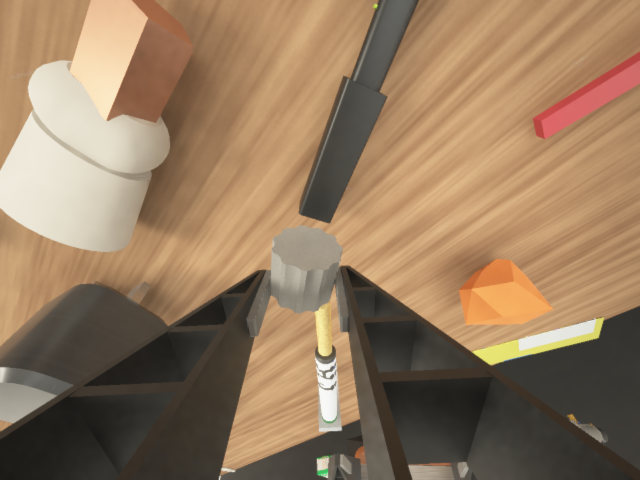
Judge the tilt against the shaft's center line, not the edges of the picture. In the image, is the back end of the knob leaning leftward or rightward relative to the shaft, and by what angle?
Rightward, 11.2°
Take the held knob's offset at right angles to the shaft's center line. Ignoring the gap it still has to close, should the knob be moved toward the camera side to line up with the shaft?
No
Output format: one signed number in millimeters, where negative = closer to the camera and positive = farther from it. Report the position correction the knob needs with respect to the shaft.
1.5
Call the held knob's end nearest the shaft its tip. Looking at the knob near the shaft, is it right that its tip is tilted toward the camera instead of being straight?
No
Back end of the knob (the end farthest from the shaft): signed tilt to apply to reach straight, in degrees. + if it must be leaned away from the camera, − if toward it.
2.3°
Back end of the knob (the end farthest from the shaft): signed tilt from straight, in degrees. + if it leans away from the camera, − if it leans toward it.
-2.3°
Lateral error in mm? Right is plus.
-6.5 mm
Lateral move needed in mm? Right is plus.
6.5 mm
